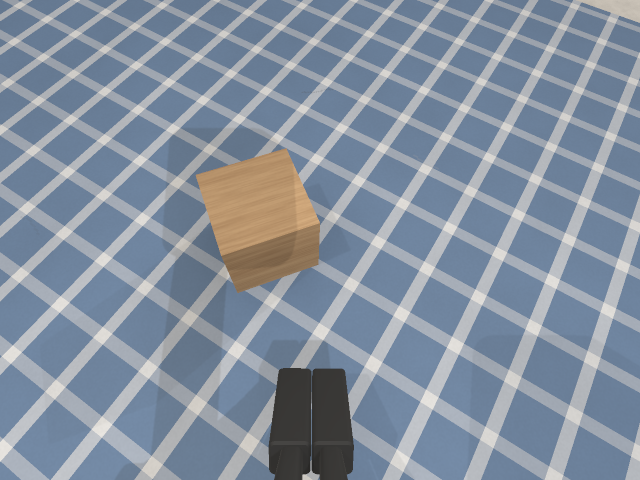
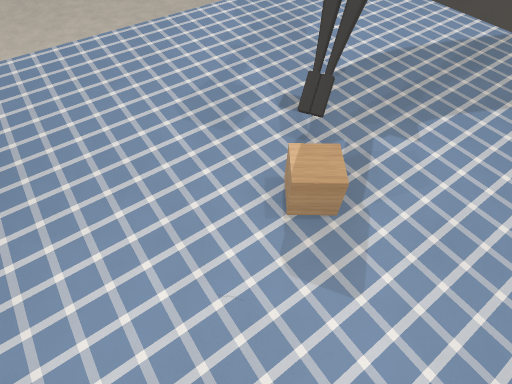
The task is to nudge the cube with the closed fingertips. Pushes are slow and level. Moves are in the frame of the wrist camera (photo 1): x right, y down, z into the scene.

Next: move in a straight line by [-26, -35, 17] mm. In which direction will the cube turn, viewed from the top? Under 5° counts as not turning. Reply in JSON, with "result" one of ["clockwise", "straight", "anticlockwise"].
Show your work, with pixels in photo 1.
The push goes from [311, 381] to [226, 249].
In photo 1, it goes mostly up.
The center of mass is at [261, 222]. Projected to the push's height, it's at [259, 215].
The push's line passes left of the center of mass.
Pushing up, left of the center of mass, turns it clockwise.
Answer: {"result": "clockwise"}

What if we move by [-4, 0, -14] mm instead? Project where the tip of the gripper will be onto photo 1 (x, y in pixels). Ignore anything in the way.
[292, 400]

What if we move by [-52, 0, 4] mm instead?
[121, 376]

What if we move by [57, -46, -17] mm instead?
[560, 201]

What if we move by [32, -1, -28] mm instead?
[469, 423]
